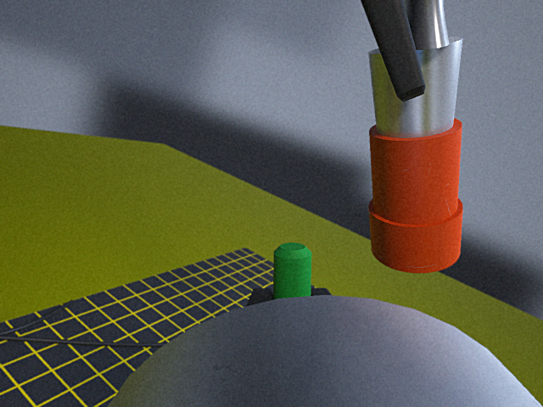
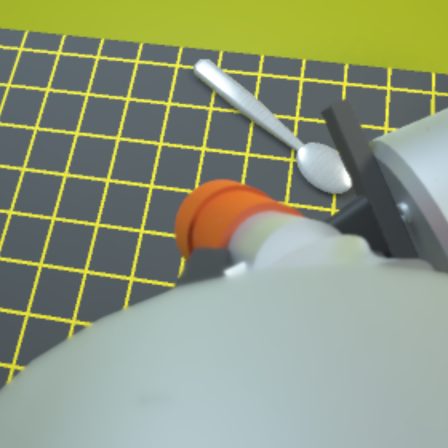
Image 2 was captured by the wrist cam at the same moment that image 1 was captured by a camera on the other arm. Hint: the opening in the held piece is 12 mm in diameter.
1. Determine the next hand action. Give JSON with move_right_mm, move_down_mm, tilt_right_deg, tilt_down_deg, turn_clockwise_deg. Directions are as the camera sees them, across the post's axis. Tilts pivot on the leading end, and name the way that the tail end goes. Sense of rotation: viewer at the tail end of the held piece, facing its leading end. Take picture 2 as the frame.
{"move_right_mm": 0.1, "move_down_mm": 34.5, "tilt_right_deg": -18, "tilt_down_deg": -4, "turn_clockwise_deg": 0}
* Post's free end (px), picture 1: [292, 246]
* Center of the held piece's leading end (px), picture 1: [413, 248]
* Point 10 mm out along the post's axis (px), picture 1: [293, 214]
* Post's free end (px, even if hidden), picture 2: [221, 378]
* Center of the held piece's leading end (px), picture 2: [220, 227]
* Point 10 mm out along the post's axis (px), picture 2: [219, 392]
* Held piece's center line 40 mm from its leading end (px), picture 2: [280, 262]
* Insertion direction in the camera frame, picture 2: [0.02, 0.15, 0.99]
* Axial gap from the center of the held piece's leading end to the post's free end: 3.5 mm
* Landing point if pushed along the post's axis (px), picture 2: [221, 226]
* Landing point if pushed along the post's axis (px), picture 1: [412, 260]
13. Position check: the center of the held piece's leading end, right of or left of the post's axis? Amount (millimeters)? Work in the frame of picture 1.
Right, 34.1 mm
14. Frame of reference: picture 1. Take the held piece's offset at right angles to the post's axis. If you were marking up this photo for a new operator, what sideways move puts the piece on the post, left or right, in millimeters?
Left, 34.1 mm
